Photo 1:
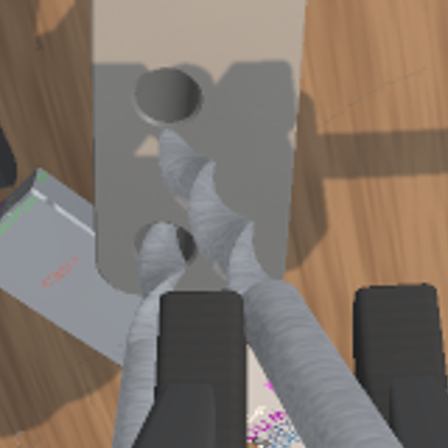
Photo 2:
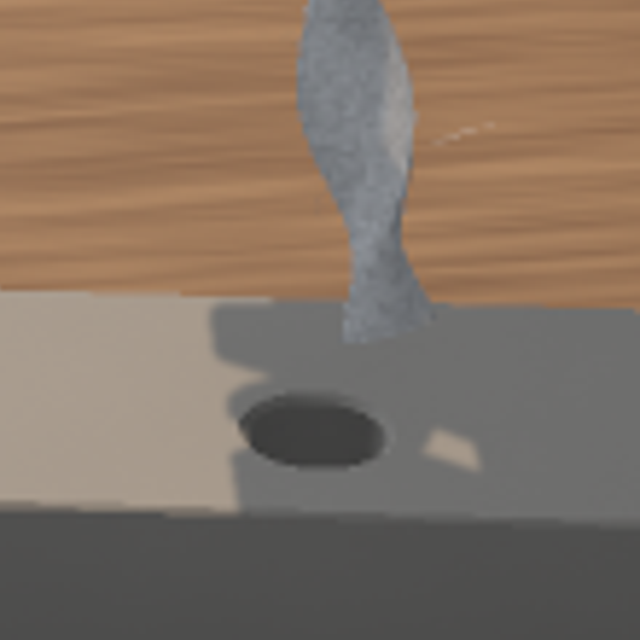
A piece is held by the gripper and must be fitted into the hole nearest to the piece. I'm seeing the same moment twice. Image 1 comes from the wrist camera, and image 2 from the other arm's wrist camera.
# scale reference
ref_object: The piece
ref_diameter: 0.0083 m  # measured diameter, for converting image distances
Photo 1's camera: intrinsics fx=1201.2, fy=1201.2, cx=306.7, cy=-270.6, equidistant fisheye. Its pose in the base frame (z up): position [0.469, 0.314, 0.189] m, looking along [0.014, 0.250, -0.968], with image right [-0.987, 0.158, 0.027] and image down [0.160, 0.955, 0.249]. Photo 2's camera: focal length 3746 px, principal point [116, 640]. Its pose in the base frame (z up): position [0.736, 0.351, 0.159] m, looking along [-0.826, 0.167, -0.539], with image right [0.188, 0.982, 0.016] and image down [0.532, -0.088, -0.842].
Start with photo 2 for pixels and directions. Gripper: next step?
Tilt the piece's rear end 11 degrees right and 16 degrees closer to the camera, pivoting on its leading end. Shift the piece 5 mm left and 2 mm closer to the camera. Then guide it straight in.
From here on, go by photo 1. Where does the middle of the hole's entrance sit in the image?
[166, 98]
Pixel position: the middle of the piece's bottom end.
[176, 149]
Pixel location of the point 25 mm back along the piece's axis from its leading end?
[216, 219]
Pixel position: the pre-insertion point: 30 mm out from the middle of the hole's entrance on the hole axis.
[150, 210]
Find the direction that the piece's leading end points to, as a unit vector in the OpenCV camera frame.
[-0.31, -0.07, 0.95]
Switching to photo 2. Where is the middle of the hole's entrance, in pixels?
[317, 429]
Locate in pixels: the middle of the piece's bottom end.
[388, 330]
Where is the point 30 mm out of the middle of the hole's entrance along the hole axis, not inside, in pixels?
[337, 50]
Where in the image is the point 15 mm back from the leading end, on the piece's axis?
[359, 127]
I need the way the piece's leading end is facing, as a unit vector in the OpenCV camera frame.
[0.16, 0.95, 0.27]
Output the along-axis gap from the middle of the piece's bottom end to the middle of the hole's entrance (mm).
7
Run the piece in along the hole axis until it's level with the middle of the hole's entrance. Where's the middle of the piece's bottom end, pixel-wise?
[383, 417]
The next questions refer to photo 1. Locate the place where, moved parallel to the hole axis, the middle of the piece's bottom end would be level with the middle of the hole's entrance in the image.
[179, 124]
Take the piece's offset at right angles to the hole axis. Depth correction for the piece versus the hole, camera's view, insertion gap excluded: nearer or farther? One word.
nearer
